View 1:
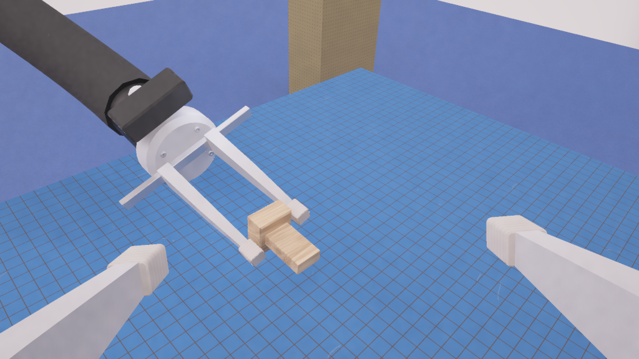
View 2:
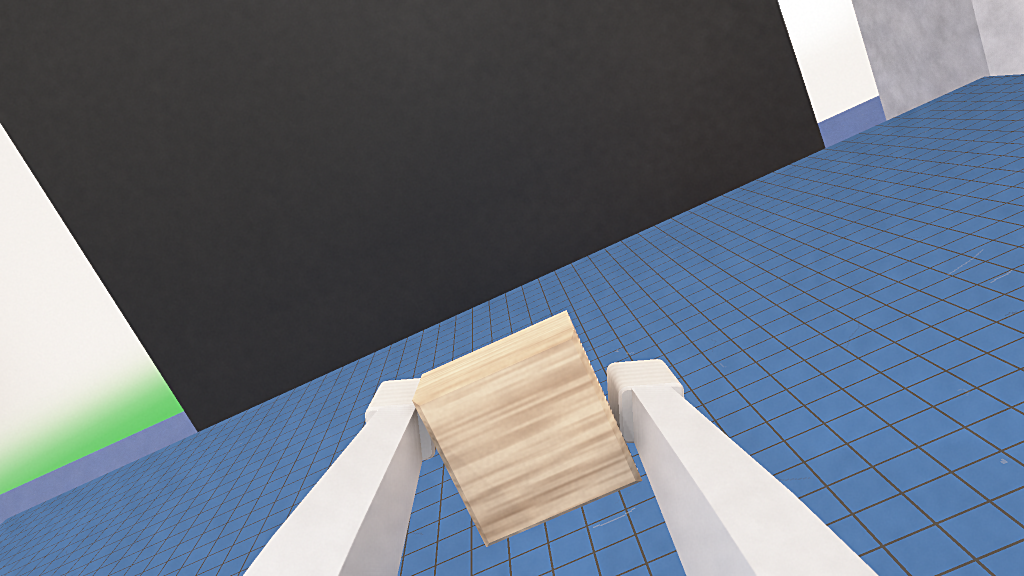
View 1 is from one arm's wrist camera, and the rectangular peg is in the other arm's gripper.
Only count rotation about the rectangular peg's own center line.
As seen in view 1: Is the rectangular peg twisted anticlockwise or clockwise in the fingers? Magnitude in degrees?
Clockwise, 20°
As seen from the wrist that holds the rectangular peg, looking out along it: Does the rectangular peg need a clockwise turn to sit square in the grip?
Yes
